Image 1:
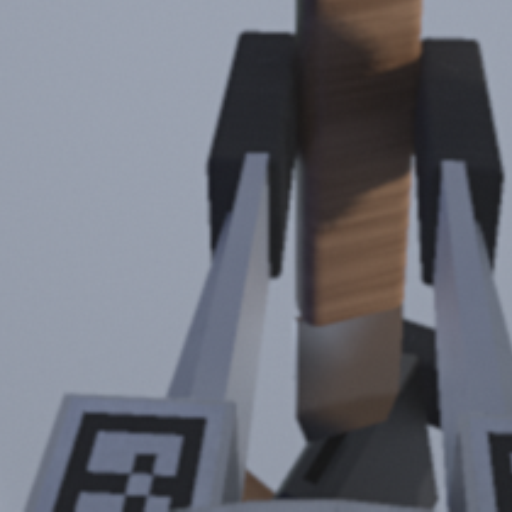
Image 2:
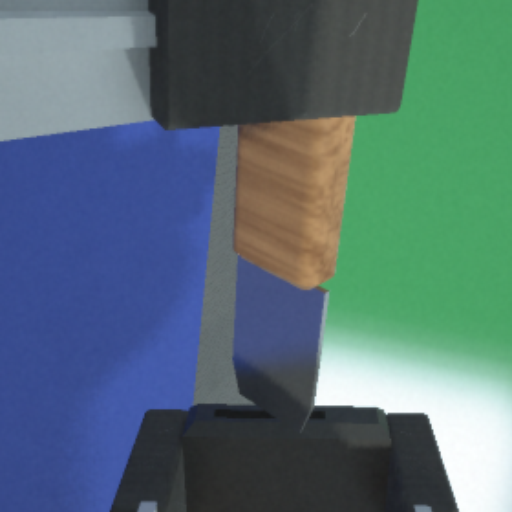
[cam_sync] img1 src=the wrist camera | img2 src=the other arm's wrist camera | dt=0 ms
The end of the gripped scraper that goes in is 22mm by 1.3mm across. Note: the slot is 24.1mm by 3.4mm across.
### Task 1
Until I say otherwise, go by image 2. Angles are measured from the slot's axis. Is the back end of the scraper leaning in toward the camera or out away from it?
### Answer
toward
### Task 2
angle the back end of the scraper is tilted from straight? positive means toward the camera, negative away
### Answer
+8°
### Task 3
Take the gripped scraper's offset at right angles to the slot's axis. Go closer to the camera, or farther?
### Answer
Farther.
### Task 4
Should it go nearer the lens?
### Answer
No
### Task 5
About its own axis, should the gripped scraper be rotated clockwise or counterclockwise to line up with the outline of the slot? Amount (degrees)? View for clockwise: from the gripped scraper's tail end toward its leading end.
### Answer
41° counterclockwise
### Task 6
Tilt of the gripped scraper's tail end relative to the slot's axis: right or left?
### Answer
Right
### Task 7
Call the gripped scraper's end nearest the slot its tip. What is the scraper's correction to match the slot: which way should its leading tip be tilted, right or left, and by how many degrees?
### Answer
Right, 4 degrees
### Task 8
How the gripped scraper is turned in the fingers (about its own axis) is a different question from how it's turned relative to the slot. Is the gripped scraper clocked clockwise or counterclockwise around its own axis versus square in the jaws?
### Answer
Counterclockwise
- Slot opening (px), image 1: (339, 432)
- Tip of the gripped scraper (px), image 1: (346, 430)
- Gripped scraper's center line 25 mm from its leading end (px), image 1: (349, 342)
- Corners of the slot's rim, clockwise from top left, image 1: (359, 385), (373, 390), (316, 485), (302, 478)
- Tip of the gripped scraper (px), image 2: (269, 412)
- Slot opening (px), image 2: (269, 414)
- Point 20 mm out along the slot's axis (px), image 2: (270, 330)
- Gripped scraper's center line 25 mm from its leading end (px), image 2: (278, 312)
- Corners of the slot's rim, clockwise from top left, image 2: (214, 409), (325, 411), (325, 419), (213, 417)
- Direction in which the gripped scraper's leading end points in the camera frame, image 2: [-0.08, 0.84, 0.54]
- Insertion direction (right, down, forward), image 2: [-0.02, 0.91, 0.41]
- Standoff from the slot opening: 1.8 mm
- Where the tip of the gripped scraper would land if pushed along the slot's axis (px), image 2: (269, 419)
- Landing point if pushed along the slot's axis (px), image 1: (347, 436)
